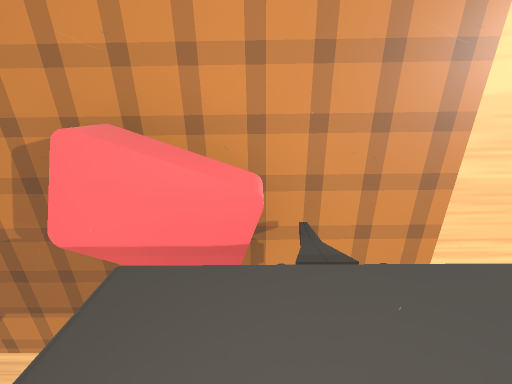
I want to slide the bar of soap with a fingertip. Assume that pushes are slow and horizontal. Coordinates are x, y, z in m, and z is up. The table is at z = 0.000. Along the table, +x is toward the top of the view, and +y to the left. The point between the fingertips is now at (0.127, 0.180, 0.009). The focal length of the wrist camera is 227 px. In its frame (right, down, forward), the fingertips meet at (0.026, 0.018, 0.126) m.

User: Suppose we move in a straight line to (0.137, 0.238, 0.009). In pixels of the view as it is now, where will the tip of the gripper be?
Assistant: (197, 208)

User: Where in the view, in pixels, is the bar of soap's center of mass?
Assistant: (164, 208)

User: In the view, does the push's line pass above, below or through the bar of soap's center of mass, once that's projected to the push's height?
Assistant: Through it

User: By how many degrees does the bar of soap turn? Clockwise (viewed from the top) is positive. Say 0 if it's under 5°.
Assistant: 0
